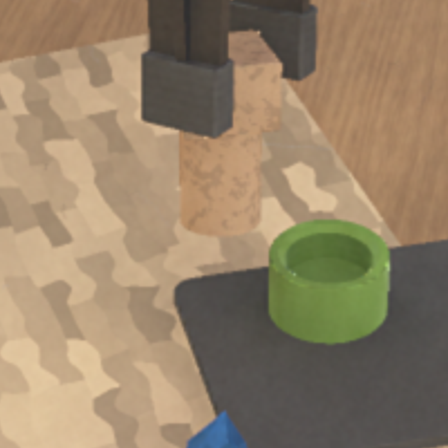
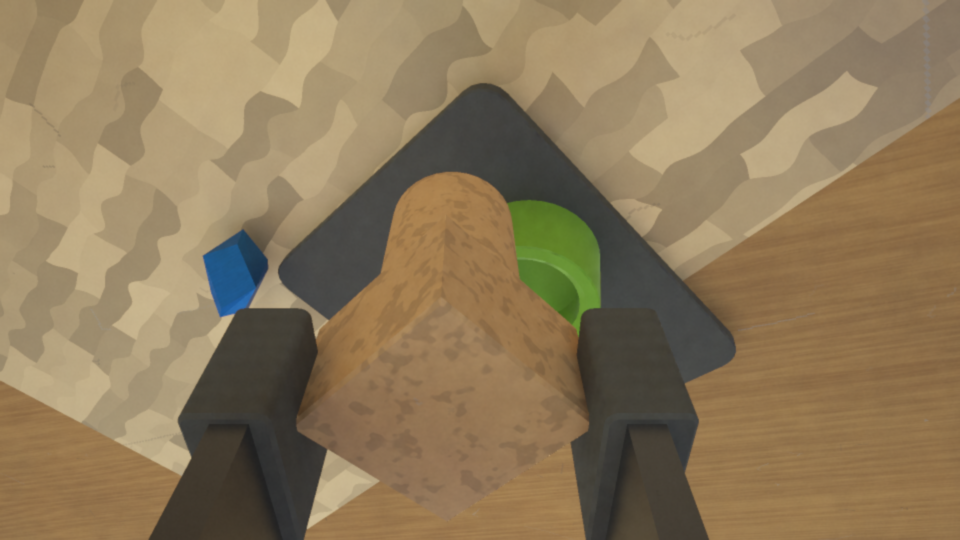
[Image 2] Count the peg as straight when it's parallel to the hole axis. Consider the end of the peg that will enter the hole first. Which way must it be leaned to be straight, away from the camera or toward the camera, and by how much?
Toward the camera, 7°
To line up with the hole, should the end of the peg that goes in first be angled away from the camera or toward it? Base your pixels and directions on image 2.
toward
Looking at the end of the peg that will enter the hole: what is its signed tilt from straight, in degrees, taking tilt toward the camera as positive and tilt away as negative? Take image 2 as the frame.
-7°
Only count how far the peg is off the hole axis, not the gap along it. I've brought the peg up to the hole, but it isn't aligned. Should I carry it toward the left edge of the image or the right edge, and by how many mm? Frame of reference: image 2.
The right edge, 19.2 mm
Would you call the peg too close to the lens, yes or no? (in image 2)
Yes
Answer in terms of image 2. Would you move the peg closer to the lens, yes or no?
No
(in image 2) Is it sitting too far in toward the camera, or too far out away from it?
Too far in toward the camera
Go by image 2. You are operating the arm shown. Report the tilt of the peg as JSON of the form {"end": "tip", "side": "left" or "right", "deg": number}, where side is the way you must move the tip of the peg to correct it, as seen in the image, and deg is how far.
{"end": "tip", "side": "right", "deg": 9}
